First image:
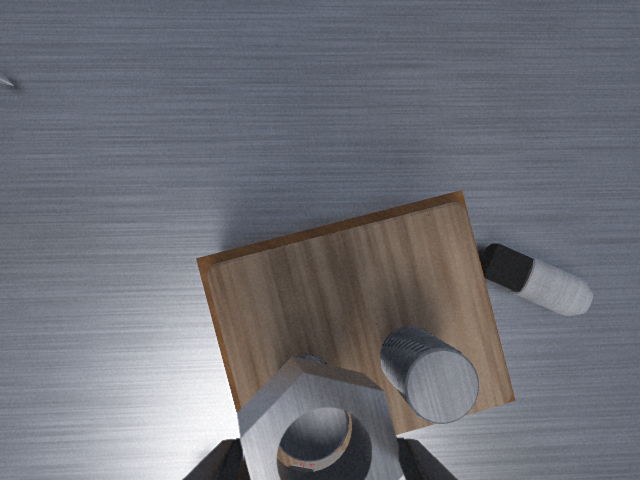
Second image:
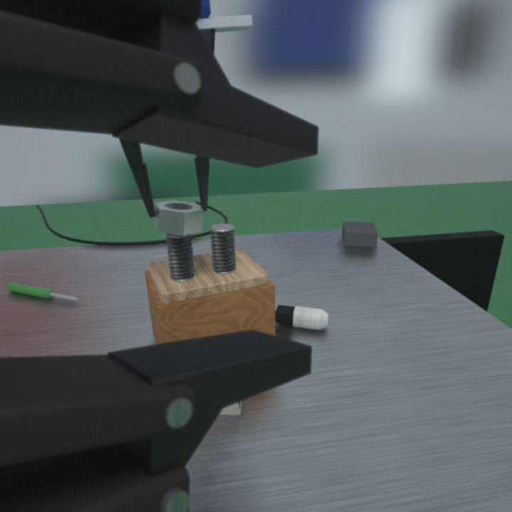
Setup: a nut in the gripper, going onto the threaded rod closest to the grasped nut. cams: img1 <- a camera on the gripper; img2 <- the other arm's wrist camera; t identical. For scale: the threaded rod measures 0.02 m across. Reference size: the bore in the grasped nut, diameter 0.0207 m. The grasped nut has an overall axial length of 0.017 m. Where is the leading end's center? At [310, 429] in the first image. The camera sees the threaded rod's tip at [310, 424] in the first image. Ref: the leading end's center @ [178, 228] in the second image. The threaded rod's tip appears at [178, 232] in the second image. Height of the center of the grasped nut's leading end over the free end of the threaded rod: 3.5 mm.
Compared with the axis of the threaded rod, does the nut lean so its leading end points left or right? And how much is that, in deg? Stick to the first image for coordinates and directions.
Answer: left, 8°

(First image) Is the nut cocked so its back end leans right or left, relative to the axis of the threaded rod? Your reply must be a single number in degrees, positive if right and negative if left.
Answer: 8
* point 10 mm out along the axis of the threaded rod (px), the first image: [312, 438]
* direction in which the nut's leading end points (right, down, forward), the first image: [-0.20, 0.01, 0.98]
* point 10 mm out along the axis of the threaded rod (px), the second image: [177, 219]
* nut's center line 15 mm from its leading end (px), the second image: [178, 208]
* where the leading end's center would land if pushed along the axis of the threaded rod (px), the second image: [178, 232]
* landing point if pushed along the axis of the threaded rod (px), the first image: [310, 424]
